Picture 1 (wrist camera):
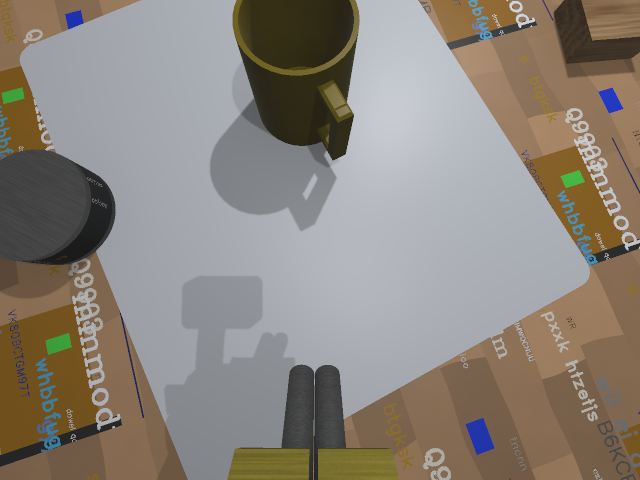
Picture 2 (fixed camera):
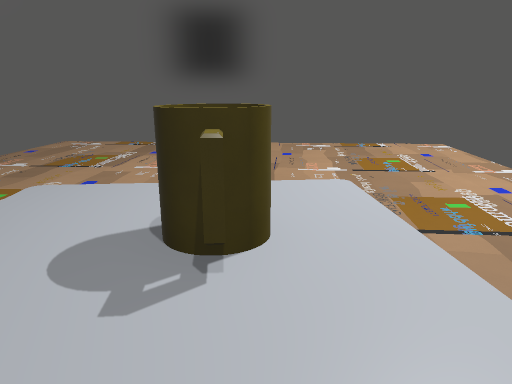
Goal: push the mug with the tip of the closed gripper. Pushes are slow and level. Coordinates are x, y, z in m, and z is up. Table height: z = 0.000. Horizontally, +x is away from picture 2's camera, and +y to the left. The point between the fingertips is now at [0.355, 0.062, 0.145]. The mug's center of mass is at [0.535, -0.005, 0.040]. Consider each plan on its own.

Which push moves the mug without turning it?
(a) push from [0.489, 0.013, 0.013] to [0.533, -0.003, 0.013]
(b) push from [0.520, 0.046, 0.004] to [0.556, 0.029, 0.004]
(a)
